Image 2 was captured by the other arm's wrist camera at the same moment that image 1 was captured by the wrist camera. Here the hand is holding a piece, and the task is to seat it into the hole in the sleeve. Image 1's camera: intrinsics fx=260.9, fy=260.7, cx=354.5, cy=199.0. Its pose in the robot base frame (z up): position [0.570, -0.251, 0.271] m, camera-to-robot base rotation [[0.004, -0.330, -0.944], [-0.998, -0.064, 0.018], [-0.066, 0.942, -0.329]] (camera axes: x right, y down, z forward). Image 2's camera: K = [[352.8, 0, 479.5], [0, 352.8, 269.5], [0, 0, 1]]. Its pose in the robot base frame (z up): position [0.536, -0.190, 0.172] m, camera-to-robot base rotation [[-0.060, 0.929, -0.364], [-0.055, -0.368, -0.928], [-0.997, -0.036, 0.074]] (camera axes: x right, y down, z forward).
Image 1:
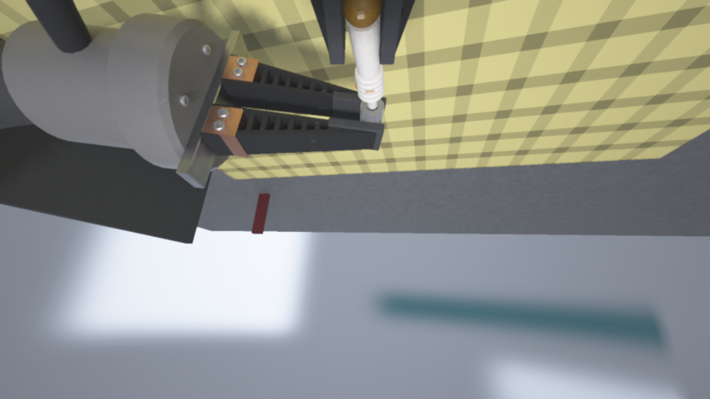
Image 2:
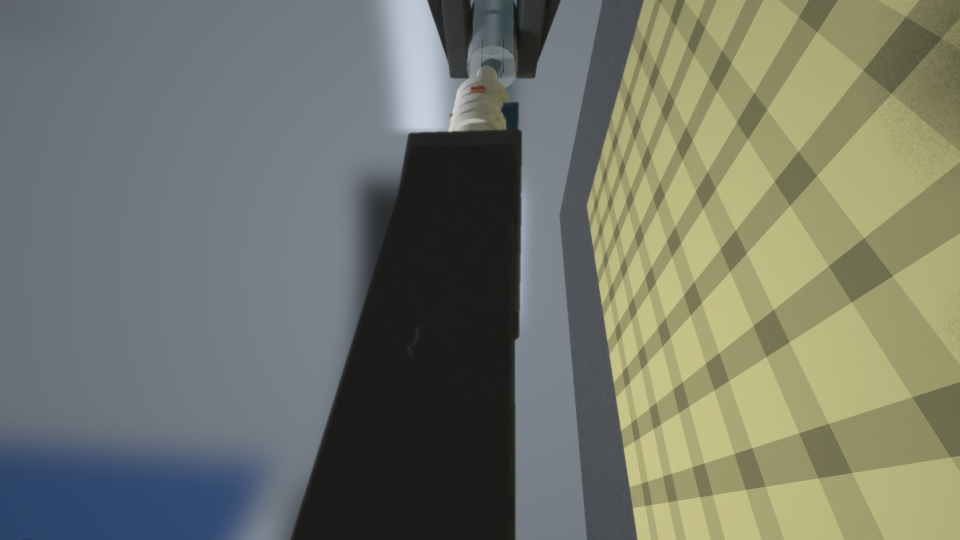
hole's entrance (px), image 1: (372, 105)
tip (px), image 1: (372, 105)
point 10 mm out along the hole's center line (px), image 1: (373, 91)
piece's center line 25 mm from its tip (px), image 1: (368, 68)
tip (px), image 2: (487, 75)
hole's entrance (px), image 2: (492, 70)
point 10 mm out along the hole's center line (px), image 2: (491, 98)
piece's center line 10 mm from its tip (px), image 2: (483, 100)
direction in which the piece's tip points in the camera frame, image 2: [0.10, -0.87, 0.48]
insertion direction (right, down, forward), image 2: [0.03, -0.92, 0.39]
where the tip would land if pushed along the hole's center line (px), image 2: (487, 70)
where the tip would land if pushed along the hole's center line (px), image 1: (372, 107)
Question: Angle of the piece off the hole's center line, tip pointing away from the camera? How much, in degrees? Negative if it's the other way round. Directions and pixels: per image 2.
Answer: 6
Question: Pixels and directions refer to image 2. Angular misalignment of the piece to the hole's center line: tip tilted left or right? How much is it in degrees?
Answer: 4 deg right
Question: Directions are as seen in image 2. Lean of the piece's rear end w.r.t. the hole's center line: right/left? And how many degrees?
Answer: 4 deg left
